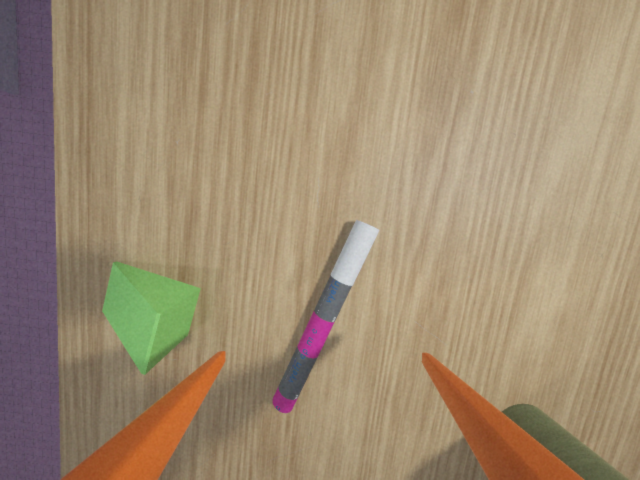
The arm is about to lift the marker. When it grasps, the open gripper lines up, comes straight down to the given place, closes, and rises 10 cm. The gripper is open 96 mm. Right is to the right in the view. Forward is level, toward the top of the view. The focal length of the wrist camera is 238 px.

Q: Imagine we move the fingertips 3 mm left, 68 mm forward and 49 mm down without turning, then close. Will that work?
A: No.

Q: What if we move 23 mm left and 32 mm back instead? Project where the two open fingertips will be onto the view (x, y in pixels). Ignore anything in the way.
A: (184, 414) and (373, 416)

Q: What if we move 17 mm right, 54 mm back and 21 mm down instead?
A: (272, 418) and (431, 420)

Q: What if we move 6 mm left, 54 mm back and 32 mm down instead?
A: (240, 402) and (387, 404)

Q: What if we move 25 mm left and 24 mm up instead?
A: (138, 391) and (382, 394)
